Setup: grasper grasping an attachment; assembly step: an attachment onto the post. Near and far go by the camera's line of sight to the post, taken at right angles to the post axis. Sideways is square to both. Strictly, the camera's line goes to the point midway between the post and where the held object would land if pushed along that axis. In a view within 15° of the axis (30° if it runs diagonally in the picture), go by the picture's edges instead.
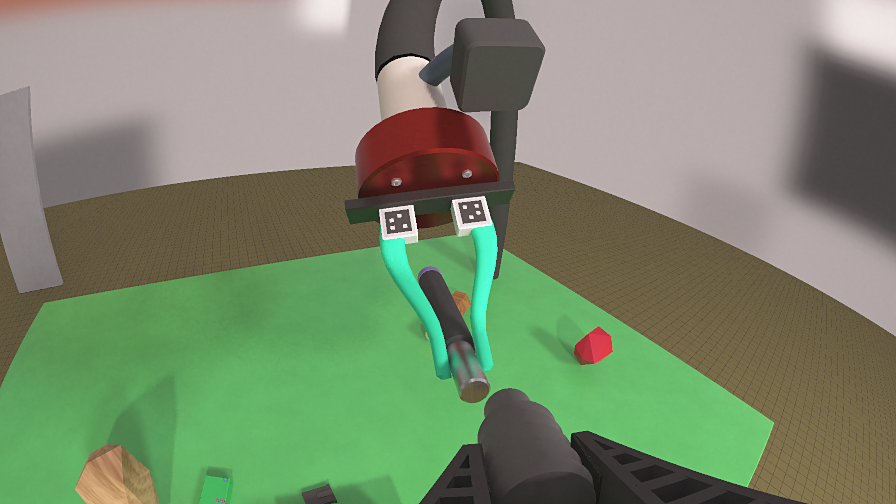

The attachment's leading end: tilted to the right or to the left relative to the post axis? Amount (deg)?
right, 3 degrees
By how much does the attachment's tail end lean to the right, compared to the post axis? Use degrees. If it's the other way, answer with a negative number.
-3
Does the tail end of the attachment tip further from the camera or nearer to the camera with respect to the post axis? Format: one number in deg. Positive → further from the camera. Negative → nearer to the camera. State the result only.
-19
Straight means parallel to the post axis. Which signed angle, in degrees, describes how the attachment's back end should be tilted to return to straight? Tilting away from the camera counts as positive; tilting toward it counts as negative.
+19°
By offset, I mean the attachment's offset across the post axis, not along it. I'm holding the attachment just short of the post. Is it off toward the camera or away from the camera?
It's off away from the camera.
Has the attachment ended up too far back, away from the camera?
Yes
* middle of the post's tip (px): (475, 392)
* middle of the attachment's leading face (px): (507, 409)
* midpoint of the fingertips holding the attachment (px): (526, 460)
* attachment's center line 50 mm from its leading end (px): (537, 488)
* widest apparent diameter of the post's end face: 28 px
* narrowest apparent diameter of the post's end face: 21 px
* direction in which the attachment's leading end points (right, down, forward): [0.00, 0.00, 1.00]
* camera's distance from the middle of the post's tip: 14.6 cm
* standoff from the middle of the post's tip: 11.8 mm
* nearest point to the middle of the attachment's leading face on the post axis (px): (483, 411)
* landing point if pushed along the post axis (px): (498, 391)
